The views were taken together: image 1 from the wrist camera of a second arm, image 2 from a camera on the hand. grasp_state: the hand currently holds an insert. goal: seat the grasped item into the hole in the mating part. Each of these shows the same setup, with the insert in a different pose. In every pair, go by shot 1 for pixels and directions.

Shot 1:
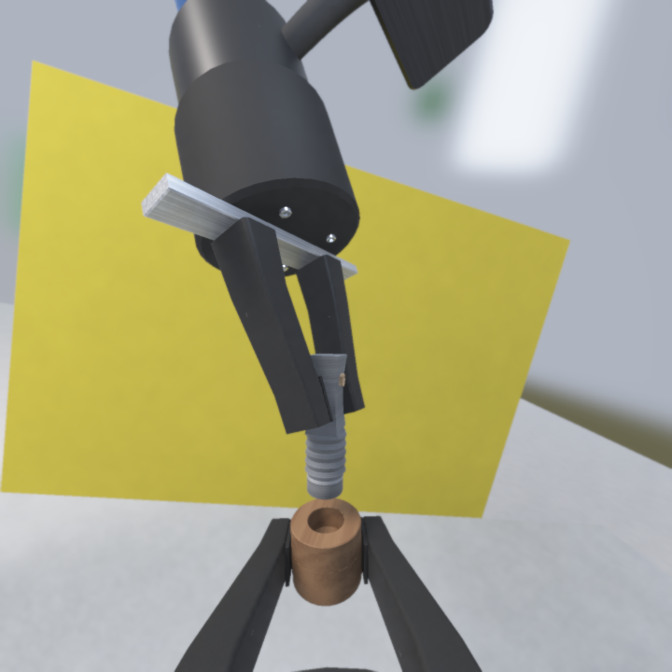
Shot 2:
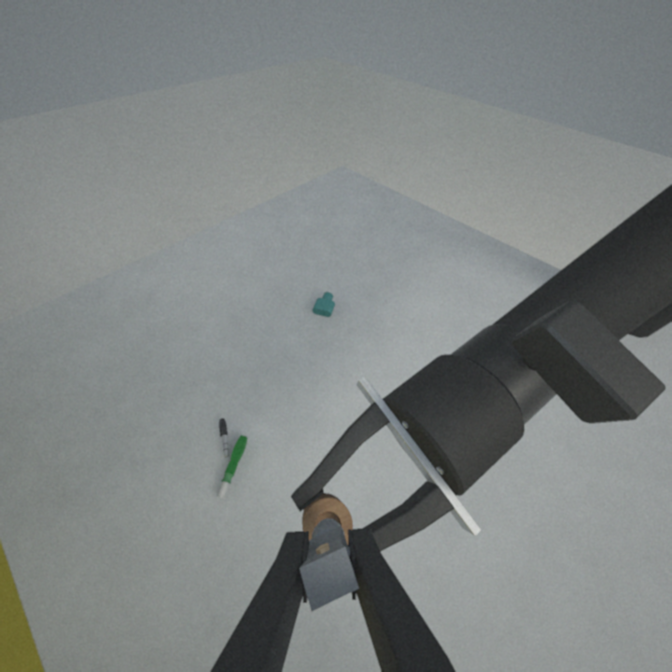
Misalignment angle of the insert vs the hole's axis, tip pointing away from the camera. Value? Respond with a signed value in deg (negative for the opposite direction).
-5.0
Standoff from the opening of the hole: 12 mm

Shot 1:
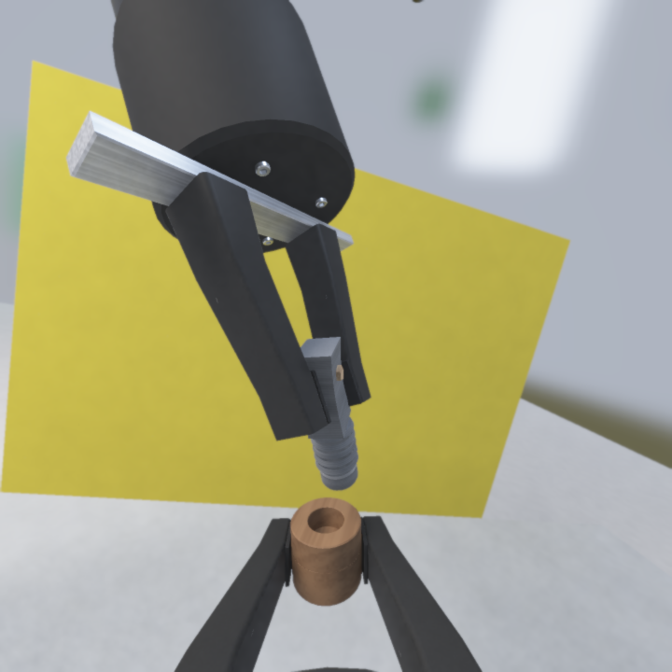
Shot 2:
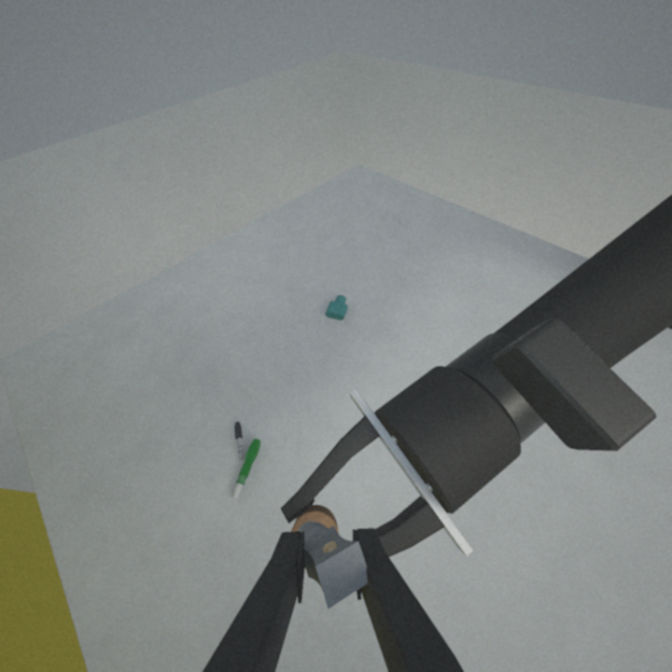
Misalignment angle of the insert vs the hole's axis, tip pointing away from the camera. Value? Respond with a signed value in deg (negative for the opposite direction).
14.3
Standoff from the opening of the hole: 20 mm

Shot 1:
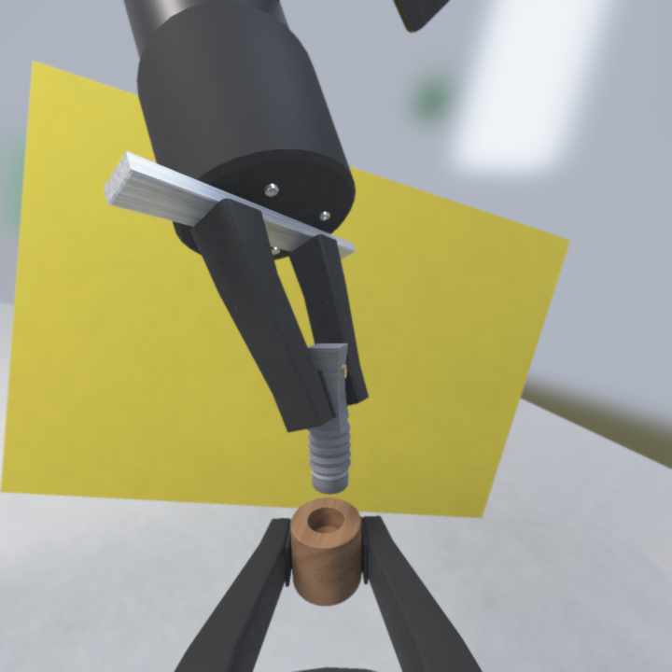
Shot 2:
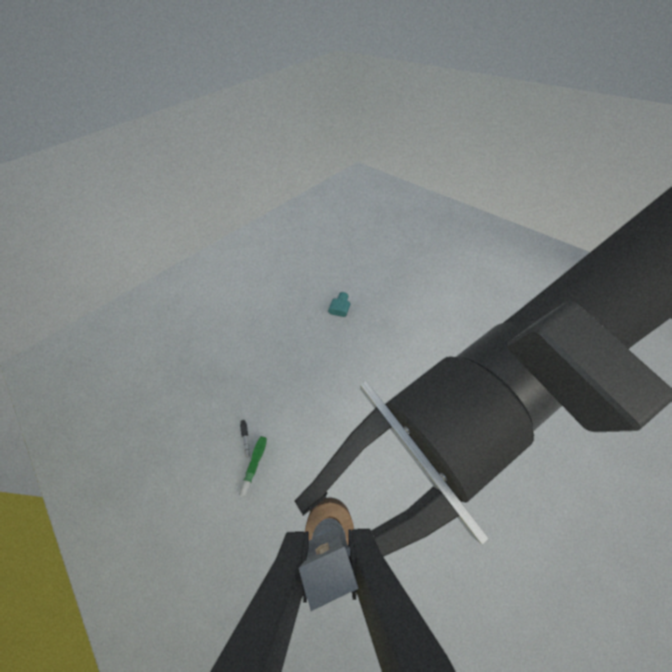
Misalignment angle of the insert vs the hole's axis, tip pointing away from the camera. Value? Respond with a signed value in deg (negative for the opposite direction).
-0.4
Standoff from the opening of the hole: 16 mm

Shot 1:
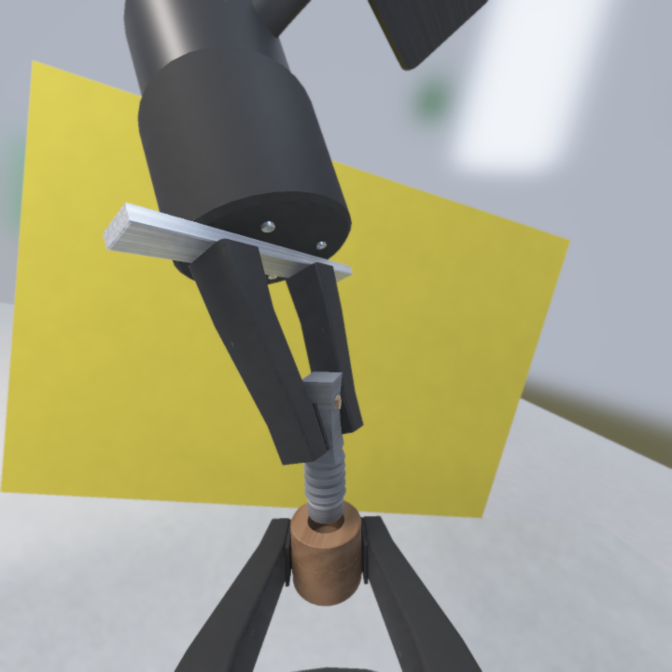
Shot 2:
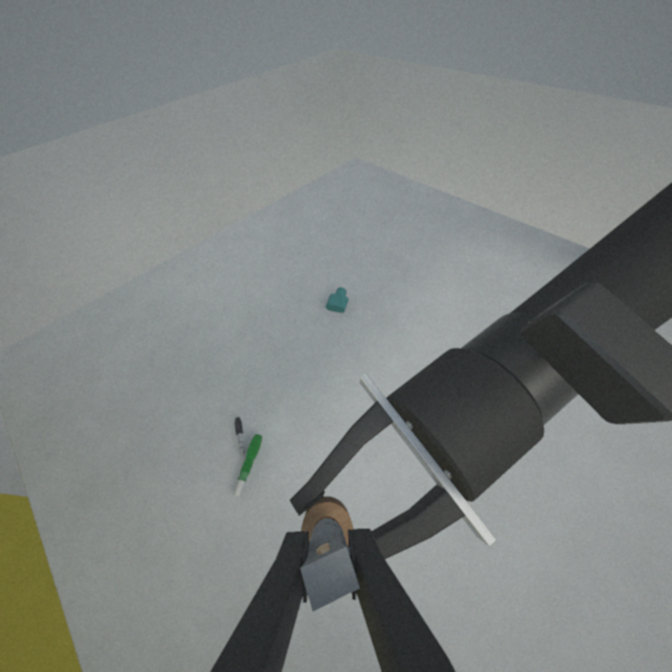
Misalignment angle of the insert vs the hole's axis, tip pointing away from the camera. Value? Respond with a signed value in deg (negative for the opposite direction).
0.3
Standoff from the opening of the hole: 4 mm

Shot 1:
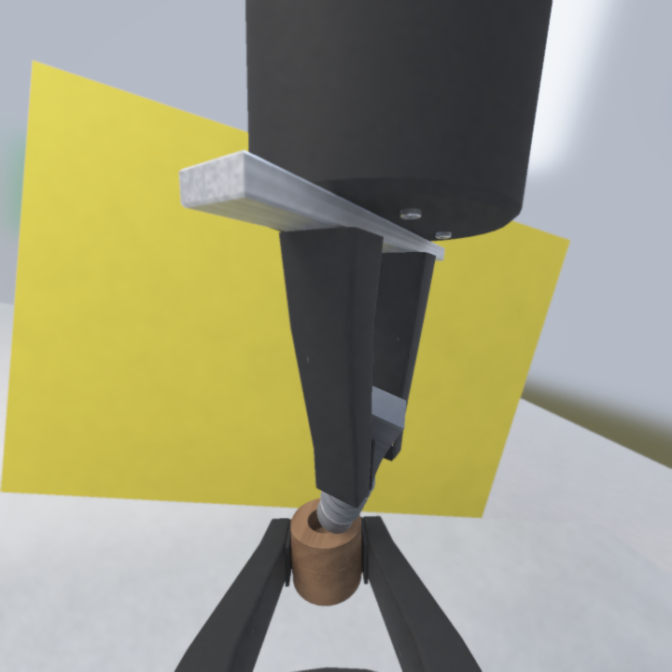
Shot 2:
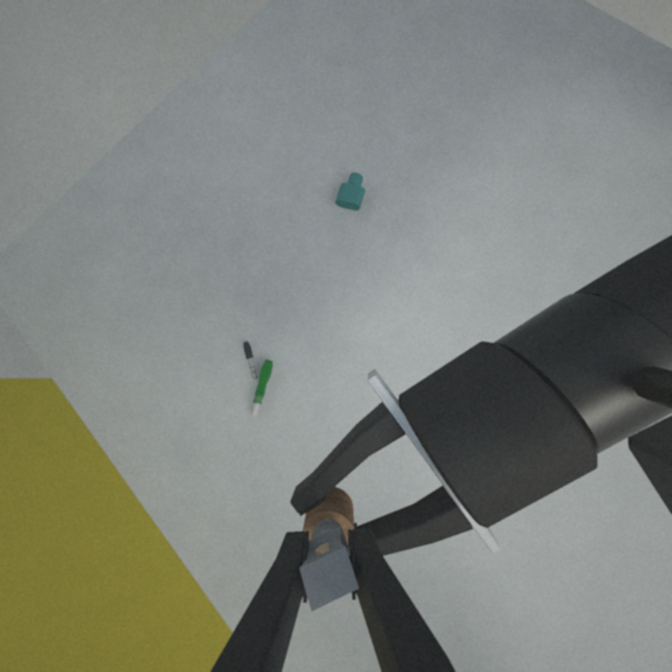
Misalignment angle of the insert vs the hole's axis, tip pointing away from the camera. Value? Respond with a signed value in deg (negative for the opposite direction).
18.7
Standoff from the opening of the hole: 3 mm

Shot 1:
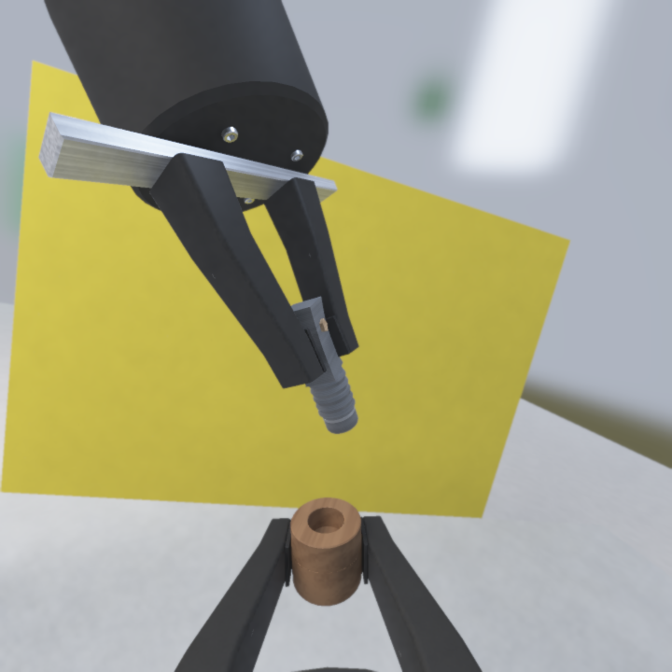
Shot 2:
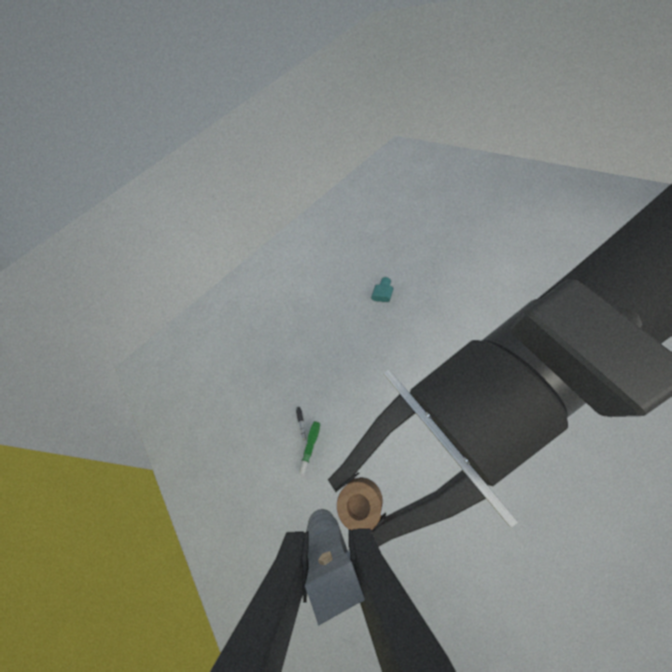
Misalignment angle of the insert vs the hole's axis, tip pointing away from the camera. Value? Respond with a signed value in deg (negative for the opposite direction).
12.4
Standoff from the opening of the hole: 37 mm
